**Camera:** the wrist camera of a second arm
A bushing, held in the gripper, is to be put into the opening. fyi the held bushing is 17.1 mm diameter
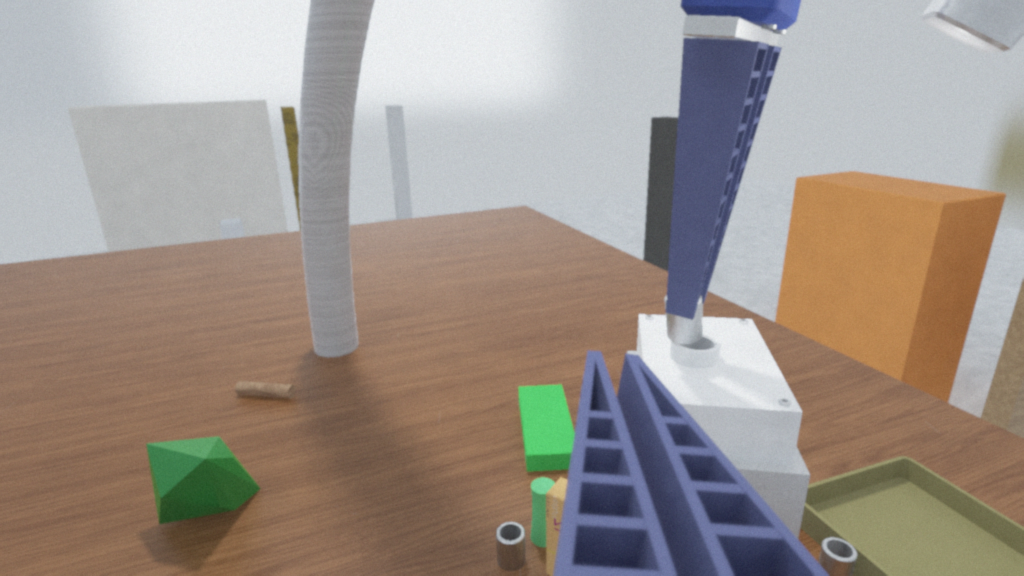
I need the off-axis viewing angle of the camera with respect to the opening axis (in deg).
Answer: 65°
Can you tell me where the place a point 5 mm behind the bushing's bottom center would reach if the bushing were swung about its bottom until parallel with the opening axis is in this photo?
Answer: (685, 324)
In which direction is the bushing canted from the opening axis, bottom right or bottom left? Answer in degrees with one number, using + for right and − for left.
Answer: 6
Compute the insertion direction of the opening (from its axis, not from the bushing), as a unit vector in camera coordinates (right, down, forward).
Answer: [0.03, 0.94, 0.35]
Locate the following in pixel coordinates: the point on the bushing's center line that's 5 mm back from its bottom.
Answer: (684, 325)
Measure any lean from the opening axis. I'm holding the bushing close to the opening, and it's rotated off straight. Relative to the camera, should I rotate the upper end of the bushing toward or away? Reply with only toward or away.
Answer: away
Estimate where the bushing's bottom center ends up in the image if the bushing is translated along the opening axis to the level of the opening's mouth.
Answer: (684, 338)
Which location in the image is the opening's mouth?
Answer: (695, 341)
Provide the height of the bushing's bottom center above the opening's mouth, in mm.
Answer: 2.7 mm
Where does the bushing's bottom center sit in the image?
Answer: (684, 334)
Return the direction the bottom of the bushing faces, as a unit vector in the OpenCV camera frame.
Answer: [0.18, 0.86, 0.48]
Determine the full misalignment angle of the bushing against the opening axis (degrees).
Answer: 12°
